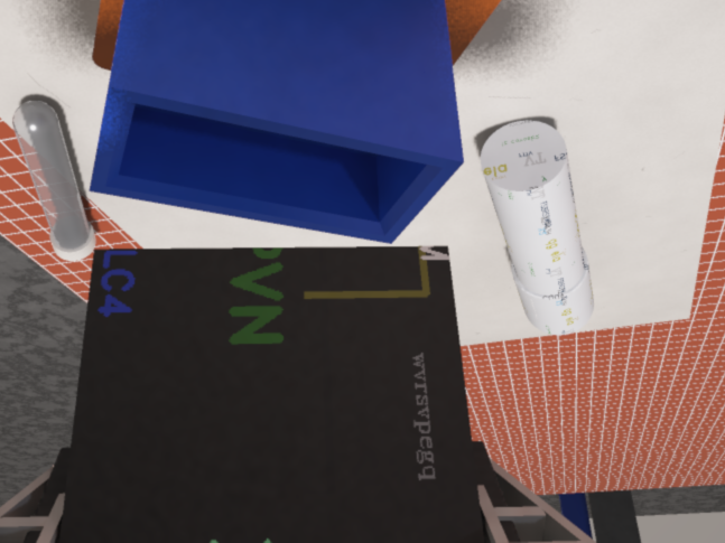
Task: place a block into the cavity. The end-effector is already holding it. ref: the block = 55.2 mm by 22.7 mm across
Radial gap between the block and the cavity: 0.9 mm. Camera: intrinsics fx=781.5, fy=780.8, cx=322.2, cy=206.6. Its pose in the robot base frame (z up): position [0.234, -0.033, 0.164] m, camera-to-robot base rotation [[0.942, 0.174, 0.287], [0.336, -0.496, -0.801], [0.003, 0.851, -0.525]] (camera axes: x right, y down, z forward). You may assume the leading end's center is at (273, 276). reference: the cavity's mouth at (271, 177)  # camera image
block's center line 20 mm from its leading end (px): (274, 393)
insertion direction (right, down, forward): [0.00, -0.85, 0.53]
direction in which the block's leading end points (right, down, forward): [-0.03, -0.88, 0.48]
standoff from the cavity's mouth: 0.0266 m
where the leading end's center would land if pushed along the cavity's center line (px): (278, 148)
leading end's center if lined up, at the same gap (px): (266, 300)
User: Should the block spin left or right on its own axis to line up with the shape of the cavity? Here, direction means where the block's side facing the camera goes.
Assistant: right
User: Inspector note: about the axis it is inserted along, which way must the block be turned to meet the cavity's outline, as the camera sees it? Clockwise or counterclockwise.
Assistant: clockwise
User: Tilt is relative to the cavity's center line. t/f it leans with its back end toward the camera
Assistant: false
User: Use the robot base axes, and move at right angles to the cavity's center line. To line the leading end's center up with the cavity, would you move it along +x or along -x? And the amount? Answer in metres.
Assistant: 0.0016 m +x
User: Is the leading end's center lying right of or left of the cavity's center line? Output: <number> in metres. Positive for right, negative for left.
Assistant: 0.0011
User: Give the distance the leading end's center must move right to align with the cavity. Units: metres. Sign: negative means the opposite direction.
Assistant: -0.0011
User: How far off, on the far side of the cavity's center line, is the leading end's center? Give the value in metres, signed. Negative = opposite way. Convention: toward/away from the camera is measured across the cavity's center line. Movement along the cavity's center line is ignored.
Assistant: -0.0097
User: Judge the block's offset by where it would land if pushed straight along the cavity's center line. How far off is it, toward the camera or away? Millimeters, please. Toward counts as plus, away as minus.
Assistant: +9.7 mm
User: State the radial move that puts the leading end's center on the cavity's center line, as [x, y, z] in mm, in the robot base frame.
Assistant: [1.6, -9.6, 0.0]
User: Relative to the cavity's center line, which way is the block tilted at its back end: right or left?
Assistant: right
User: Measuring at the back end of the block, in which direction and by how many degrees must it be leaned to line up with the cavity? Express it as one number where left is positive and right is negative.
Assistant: +1.9°
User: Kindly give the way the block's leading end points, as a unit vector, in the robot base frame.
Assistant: [-0.05, 0.04, -1.00]
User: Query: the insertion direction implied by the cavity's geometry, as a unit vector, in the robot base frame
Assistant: [0.00, 0.00, -1.00]
